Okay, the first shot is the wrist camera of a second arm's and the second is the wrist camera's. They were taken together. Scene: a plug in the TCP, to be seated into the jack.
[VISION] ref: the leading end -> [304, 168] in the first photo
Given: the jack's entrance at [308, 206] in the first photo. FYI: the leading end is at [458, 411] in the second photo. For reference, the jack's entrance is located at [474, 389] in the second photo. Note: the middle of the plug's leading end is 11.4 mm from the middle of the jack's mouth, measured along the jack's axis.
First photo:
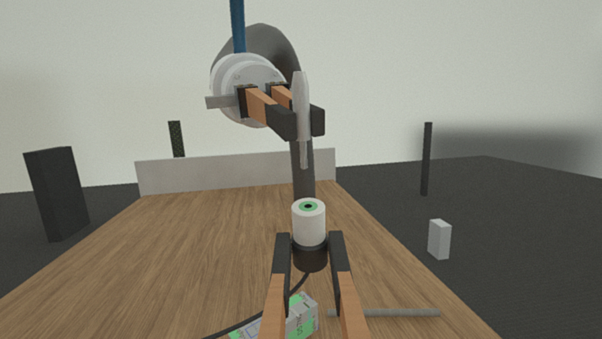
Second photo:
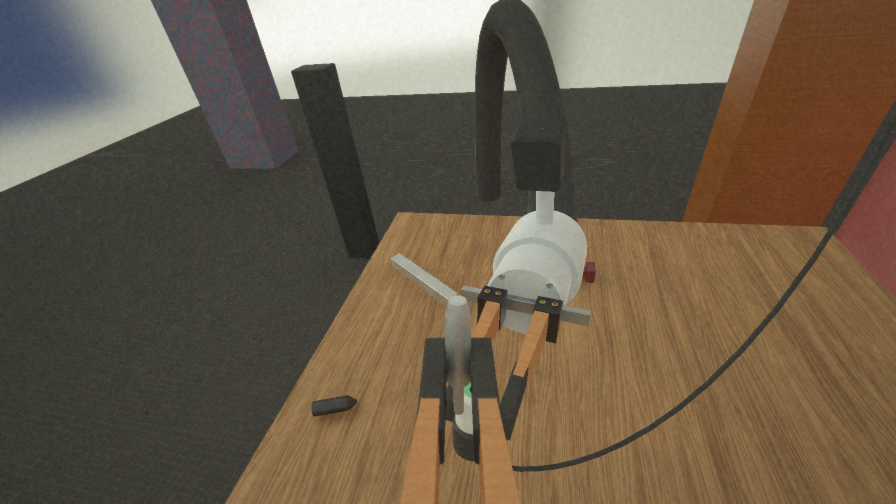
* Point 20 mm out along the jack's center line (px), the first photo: [306, 171]
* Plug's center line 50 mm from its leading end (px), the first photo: [299, 78]
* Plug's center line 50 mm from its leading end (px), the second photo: [457, 308]
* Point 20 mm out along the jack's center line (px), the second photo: [474, 356]
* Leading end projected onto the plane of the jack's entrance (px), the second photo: [459, 431]
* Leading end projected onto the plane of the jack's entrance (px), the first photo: [305, 185]
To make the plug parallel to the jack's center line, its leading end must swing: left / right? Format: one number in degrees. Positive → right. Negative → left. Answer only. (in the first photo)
-0.3
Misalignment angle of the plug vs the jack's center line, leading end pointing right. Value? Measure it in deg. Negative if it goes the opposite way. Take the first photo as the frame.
0.3
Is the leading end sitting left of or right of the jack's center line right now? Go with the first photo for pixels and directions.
Left
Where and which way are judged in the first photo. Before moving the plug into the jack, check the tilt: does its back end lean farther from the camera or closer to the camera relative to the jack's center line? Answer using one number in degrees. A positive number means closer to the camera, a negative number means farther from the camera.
-1.0
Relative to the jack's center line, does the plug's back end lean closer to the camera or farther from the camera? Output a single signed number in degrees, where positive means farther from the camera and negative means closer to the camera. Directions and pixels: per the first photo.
1.0
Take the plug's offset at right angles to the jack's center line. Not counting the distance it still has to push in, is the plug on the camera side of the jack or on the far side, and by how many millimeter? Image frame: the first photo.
On the far side, 23.1 mm.
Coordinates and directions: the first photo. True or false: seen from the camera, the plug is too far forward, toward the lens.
False
